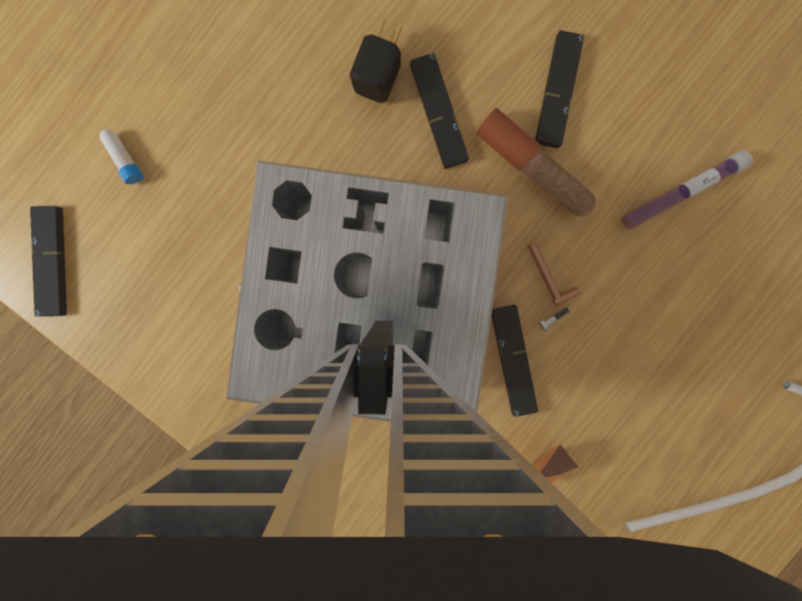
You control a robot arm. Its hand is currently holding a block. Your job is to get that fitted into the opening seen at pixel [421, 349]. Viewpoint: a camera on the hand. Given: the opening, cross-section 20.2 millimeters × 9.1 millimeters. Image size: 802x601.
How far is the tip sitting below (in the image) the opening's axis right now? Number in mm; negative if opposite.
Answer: -7.4

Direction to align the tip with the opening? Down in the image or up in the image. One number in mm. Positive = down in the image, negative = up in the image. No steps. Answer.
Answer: 7.4

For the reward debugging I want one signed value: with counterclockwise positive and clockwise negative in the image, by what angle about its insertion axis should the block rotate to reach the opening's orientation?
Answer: -8°

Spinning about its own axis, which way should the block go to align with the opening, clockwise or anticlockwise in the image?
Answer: It should go clockwise.

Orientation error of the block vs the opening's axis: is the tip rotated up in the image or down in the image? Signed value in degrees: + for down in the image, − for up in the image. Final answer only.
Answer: 0
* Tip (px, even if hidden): [384, 340]
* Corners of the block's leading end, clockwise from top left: [377, 321], [391, 321], [391, 359], [377, 359]
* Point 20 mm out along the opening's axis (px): [423, 356]
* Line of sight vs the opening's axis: 9°
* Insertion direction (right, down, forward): [0.00, -0.02, 1.00]
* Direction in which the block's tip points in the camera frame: [0.01, -0.03, 1.00]

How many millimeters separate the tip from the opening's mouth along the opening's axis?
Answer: Hard to tell from nearly end-on: roughly 7 to 31 mm. A side view would settle it.
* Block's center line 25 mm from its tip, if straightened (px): [382, 348]
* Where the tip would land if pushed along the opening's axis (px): [386, 335]
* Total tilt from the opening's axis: 0°
